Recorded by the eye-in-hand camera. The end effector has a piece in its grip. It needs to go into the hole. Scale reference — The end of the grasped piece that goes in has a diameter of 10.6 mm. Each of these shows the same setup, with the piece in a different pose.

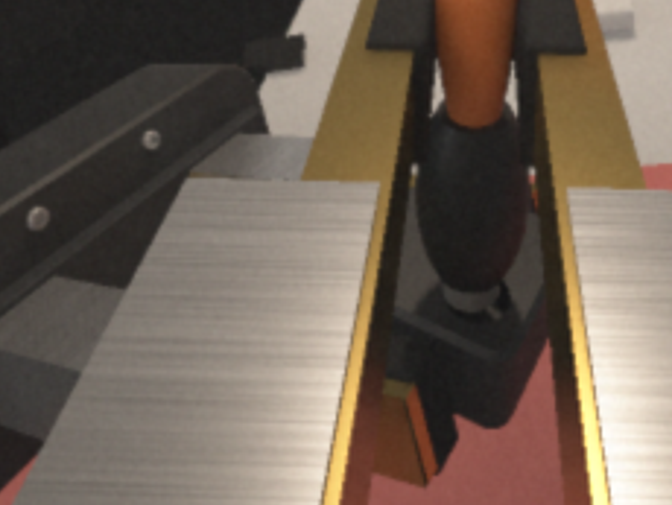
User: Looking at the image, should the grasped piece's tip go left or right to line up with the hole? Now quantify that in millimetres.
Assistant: Right, 1.3 mm

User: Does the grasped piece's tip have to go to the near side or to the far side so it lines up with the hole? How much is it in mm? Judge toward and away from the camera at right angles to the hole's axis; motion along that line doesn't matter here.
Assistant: Near side, 0.9 mm
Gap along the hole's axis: 0.3 mm

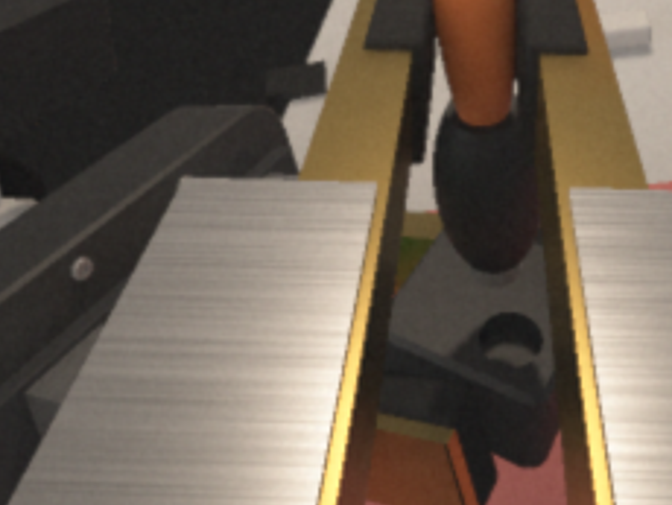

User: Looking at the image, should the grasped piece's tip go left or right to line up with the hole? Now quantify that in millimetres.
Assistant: Right, 3.4 mm

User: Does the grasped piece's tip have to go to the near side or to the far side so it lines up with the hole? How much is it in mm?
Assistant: Near side, 4.3 mm
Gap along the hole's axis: 12.6 mm

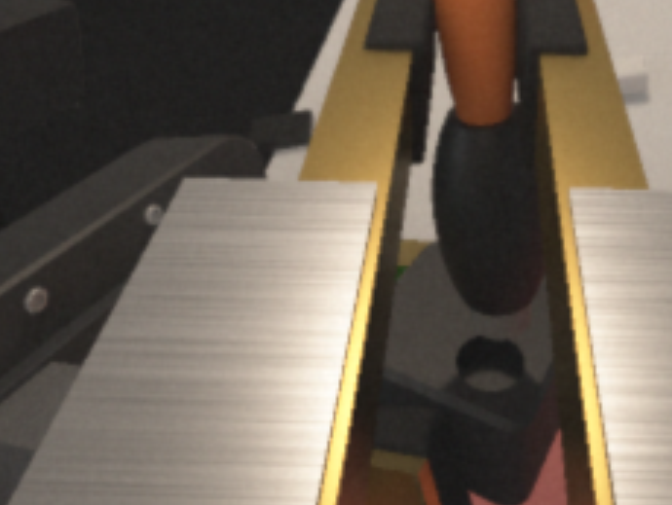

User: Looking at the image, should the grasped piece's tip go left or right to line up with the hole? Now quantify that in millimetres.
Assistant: Left, 1.7 mm

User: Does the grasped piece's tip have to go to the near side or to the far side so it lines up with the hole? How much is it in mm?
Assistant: Far side, 0.2 mm
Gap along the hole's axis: 8.8 mm

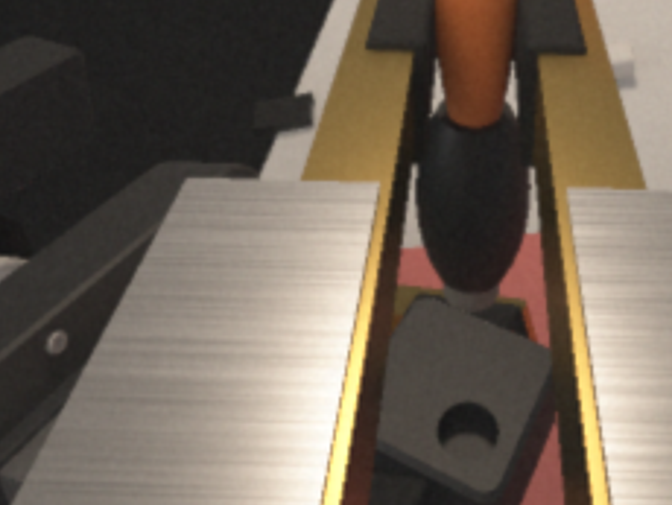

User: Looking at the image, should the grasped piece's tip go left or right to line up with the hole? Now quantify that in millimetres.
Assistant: 0.0 mm

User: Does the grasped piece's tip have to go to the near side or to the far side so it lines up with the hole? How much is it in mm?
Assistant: 0.0 mm
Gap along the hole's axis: 33.7 mm

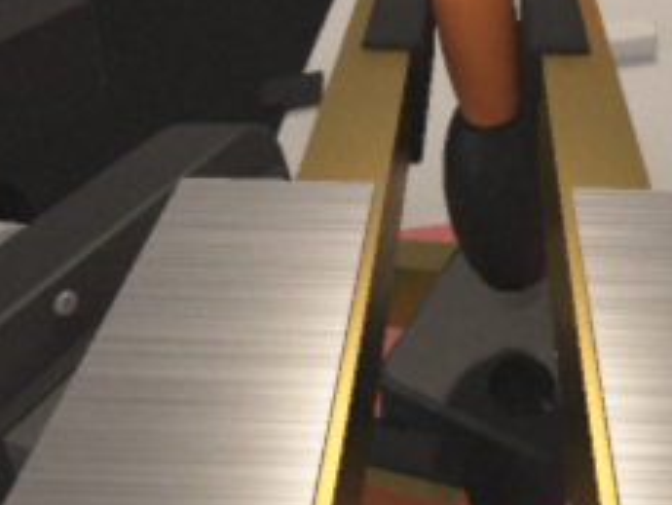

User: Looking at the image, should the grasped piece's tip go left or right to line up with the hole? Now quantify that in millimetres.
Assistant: Right, 1.8 mm

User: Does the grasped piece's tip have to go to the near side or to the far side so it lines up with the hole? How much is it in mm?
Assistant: Near side, 8.6 mm
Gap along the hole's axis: 12.6 mm

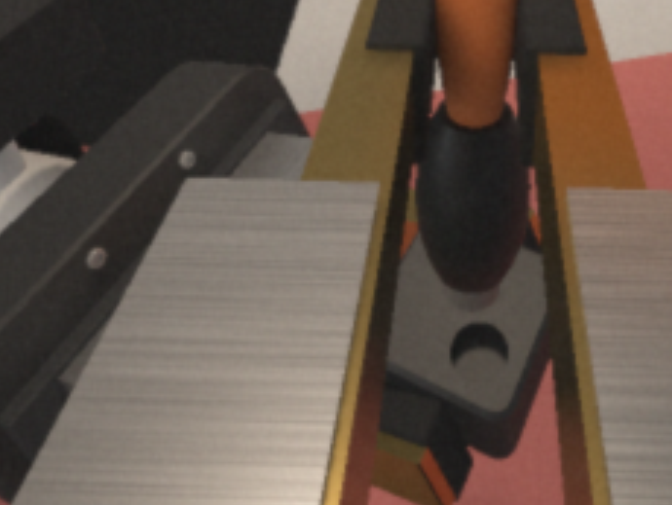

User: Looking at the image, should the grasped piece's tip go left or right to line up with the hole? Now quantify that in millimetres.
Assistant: Right, 0.5 mm

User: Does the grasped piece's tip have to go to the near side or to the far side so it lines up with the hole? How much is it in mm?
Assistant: Far side, 4.1 mm
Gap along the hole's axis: 28.3 mm
